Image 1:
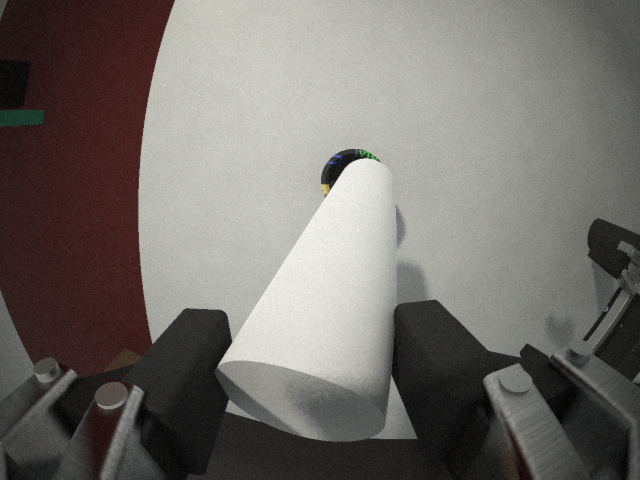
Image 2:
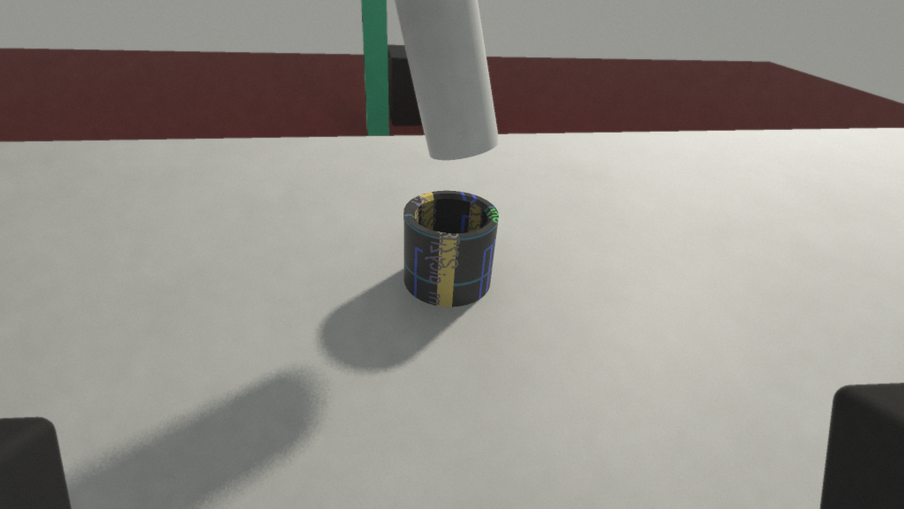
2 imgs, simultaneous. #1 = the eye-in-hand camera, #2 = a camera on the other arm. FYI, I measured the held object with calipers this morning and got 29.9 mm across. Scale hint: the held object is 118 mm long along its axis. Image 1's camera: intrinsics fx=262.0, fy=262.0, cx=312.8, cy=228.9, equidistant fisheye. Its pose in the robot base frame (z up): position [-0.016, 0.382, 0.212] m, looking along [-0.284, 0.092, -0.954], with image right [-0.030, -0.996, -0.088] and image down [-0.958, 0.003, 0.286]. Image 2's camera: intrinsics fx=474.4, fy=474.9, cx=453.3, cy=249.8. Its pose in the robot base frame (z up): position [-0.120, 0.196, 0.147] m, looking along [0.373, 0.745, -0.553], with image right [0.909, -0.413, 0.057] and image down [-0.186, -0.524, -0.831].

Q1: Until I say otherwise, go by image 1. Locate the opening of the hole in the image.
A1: (354, 182)

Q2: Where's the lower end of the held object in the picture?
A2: (366, 185)

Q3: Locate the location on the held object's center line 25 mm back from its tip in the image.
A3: (362, 202)

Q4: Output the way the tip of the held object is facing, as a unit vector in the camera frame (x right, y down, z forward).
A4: [0.27, -0.45, 0.85]

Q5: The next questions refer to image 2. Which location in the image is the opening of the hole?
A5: (451, 212)

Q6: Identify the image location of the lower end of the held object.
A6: (463, 147)

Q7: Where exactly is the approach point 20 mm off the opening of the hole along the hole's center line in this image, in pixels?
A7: (453, 172)

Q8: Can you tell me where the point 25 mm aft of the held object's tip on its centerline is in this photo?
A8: (452, 87)

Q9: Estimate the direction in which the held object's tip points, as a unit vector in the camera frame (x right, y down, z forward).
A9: [0.19, 0.87, 0.46]

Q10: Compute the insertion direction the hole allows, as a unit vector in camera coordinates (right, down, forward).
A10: [-0.06, 0.83, 0.55]

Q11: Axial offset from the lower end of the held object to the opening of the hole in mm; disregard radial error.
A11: 33.1 mm

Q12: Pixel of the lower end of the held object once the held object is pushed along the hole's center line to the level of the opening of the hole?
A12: (458, 216)

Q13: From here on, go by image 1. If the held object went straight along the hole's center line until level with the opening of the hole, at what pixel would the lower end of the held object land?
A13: (361, 179)

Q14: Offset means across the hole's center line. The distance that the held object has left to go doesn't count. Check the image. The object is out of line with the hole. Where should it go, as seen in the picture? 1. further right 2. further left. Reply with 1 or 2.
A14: 2

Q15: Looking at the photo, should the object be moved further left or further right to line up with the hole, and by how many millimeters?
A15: Further left, 4.5 mm

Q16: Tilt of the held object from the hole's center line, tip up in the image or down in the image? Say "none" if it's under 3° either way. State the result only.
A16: up

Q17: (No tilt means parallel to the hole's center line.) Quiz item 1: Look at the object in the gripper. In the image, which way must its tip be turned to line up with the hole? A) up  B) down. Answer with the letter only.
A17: B

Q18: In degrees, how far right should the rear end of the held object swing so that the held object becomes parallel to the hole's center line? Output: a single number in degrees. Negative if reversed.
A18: 11

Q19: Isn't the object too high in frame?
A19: Yes

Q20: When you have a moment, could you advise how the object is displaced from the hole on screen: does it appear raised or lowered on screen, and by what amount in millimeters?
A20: Raised, 1.9 mm

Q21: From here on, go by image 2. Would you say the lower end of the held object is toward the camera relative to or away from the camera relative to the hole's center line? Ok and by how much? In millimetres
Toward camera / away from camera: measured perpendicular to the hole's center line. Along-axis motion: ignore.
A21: toward, 3.3 mm
